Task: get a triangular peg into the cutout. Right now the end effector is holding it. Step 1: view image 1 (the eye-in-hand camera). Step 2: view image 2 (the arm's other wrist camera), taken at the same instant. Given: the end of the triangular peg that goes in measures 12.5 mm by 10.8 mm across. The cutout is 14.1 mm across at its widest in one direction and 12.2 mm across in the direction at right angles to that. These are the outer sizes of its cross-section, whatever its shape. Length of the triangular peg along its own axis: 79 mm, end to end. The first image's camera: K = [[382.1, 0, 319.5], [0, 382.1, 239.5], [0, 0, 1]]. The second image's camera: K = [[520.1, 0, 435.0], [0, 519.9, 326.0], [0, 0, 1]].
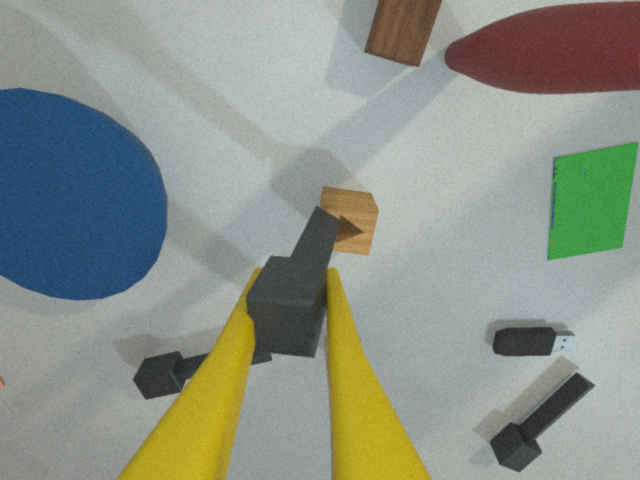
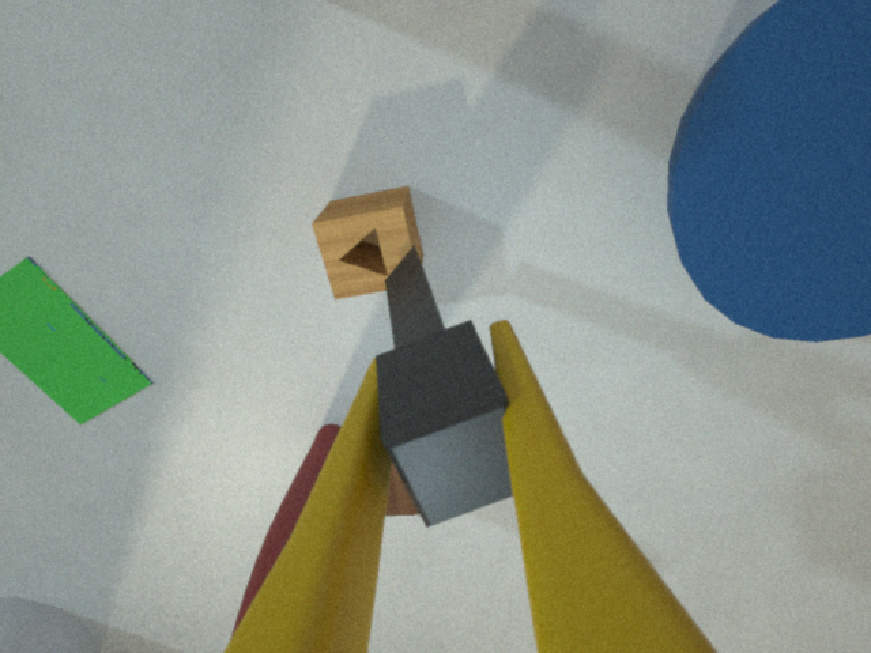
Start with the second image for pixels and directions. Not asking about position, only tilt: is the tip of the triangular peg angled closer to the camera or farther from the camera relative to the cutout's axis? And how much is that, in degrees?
4 degrees farther

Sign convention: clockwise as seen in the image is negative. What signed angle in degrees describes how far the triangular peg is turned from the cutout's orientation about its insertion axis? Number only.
8

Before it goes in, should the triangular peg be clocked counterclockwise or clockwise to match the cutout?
clockwise

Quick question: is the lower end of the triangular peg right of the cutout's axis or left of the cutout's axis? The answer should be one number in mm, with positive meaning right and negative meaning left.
11.9

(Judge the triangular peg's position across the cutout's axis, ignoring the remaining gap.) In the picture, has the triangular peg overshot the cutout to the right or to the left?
It has overshot to the right.
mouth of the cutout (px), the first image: (346, 230)
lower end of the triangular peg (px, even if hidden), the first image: (324, 219)
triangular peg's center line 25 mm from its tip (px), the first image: (315, 242)
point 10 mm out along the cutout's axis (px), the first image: (348, 239)
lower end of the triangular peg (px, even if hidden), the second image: (409, 269)
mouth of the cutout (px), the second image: (367, 255)
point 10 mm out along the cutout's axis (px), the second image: (361, 268)
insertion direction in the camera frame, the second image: [0.02, -0.46, 0.89]
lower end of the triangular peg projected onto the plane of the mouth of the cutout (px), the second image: (410, 265)
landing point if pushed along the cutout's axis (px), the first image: (324, 216)

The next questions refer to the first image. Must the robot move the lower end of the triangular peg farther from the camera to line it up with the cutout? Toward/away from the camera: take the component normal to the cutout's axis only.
yes

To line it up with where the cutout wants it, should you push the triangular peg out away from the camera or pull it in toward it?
Push out

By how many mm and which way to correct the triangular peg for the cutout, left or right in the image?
9.0 mm right
